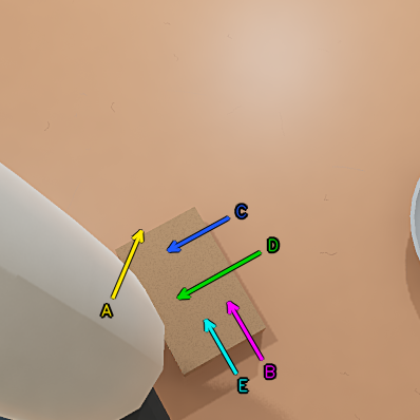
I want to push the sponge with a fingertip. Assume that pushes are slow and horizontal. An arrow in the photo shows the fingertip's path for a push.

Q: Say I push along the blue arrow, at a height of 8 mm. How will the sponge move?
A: It slides, and turns counterclockwise by about 25° (seen from above).
